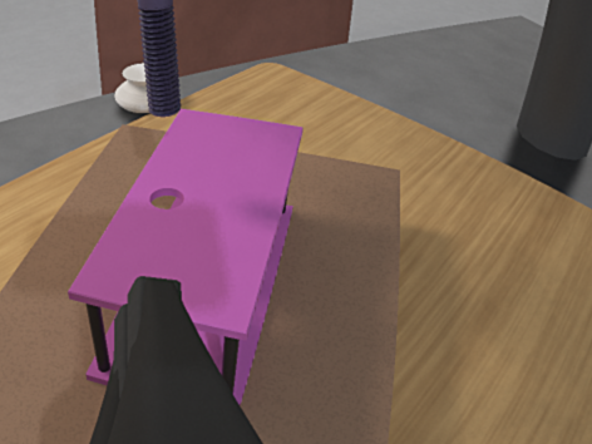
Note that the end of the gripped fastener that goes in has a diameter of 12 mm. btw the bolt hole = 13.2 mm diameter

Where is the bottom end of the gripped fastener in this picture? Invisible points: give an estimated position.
(164, 109)
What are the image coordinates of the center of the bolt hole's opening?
(166, 198)
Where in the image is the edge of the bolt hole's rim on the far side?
(166, 188)
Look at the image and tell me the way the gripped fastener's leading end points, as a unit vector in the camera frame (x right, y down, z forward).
[0.07, 0.80, 0.60]
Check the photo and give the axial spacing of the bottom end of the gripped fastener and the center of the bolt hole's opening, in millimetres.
34 mm
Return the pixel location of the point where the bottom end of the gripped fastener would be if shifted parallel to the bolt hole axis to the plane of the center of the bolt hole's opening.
(167, 186)
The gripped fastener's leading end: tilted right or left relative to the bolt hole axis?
right
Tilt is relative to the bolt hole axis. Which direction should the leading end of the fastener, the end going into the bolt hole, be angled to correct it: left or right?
left
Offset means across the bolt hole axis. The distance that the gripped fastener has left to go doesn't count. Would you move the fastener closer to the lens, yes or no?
Yes
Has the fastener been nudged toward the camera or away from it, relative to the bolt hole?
Away from it
